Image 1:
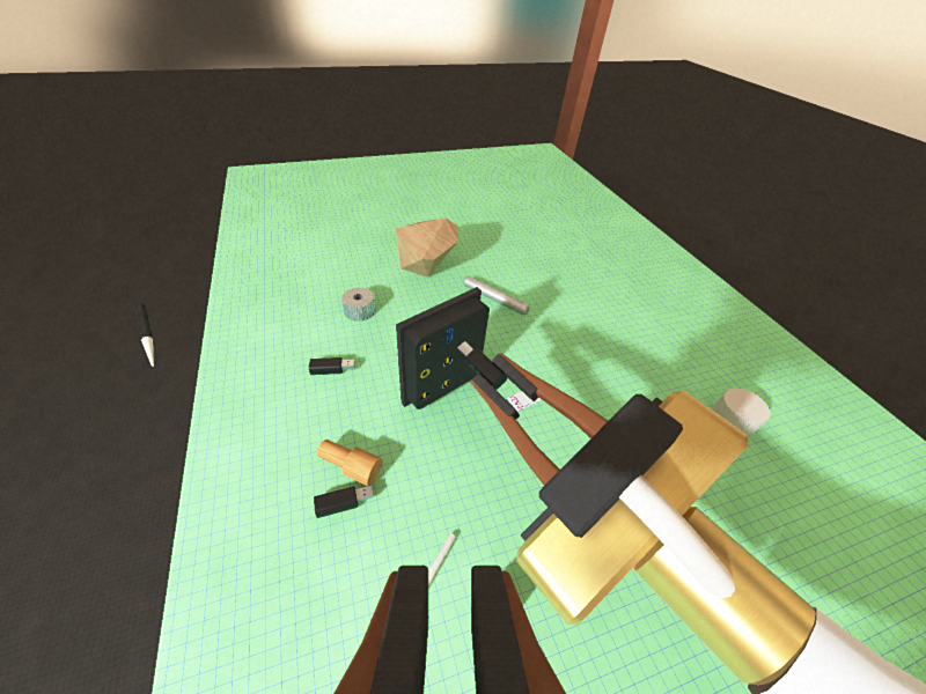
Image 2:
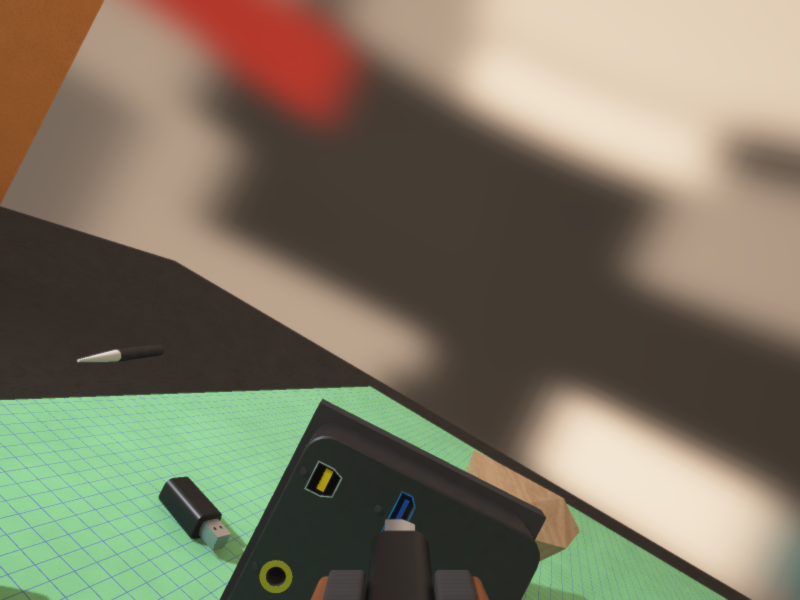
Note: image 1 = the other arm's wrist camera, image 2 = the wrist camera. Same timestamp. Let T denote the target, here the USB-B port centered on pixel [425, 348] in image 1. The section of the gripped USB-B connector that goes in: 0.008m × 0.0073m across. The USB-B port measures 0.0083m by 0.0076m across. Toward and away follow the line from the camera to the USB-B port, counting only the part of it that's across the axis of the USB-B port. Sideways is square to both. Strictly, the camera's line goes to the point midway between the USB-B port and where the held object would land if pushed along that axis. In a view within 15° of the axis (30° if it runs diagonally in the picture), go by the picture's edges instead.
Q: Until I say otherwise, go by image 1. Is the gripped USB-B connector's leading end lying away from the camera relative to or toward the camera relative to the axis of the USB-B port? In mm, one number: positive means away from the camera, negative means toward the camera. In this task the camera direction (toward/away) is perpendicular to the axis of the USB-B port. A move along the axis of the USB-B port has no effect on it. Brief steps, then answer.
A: Image 1: tip at (462, 346), USB-B port at (425, 348)
Image 2: tip at (400, 535), USB-B port at (324, 481)
Let g be the gap along the axis, d the offset away from image 1's camera, and s the offset downward in image 1
s ≈ -21.0 mm
In image 1 it looks 18.6 mm out along the axis: 0.83 g + 0.56 d + 0.02 s = 18.6
In image 2 it looks 4.8 mm out along the axis: 0.38 g + 0.83 d + 0.41 s = 4.8
Solving: g = 17.4 mm, d = 8.2 mm
Final answer: 8.2
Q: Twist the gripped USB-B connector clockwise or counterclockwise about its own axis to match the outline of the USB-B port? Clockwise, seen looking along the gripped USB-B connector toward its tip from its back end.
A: clockwise
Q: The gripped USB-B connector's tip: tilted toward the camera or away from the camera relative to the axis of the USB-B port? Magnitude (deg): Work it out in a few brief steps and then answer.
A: If it were straight, the gripped USB-B connector would be seen about 60° from end-on
It's seen about 60° from end-on
Its back end leans 60 - 60 = 0°
Final answer: 0 deg
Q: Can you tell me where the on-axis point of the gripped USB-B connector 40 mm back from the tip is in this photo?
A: (498, 380)
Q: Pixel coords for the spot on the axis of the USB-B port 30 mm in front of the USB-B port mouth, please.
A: (449, 372)
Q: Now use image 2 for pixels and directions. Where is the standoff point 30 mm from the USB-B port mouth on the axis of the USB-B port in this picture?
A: (303, 531)
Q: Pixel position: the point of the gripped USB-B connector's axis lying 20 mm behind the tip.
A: (400, 582)
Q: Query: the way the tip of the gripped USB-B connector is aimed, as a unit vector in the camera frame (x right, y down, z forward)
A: [0.00, 0.00, 1.00]
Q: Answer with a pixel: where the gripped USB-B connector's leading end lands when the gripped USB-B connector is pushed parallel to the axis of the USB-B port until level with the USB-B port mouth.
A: (400, 505)
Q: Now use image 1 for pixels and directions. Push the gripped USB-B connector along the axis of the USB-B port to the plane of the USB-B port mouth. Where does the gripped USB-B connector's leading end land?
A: (448, 333)
